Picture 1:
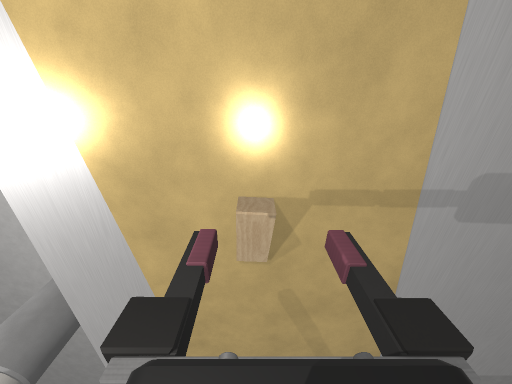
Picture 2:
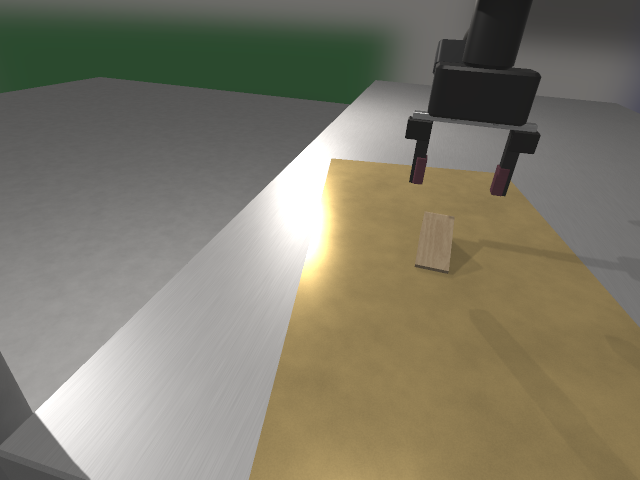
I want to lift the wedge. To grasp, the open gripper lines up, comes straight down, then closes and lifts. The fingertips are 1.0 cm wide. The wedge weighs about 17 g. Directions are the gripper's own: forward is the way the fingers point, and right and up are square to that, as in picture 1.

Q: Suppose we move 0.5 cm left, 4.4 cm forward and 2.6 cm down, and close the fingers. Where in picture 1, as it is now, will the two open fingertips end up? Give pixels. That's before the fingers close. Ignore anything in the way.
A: [222, 228] and [297, 229]

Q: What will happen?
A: It's held firmly, and lifts cleanly.
